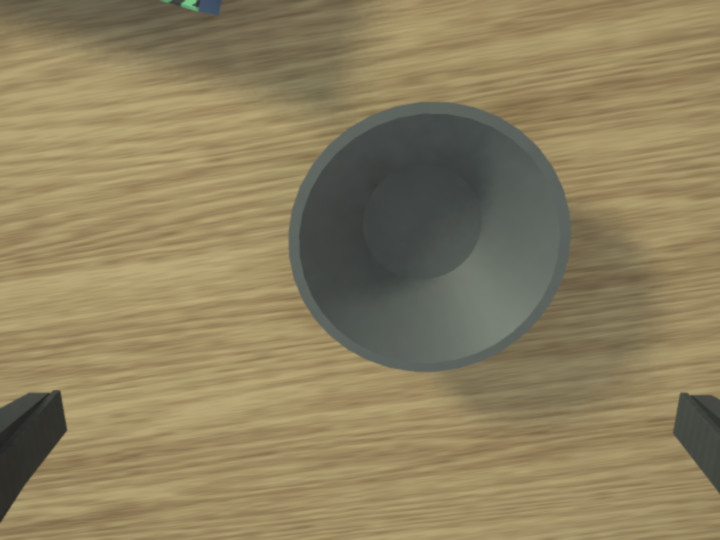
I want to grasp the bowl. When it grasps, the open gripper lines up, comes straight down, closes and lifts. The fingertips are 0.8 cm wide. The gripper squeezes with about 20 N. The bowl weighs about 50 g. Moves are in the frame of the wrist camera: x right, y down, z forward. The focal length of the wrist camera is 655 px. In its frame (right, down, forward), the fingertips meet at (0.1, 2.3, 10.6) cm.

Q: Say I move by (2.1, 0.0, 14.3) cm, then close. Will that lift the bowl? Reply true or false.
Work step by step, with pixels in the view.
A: Open fingertips: (289, 330) and (549, 331)
Their height above the table: 0.5 cm
Way in: clear.
The fingers overlap it by 2.6 cm from their tips.
They meet a corner or a slope.
That's too steep for friction to hold.
Answer: false
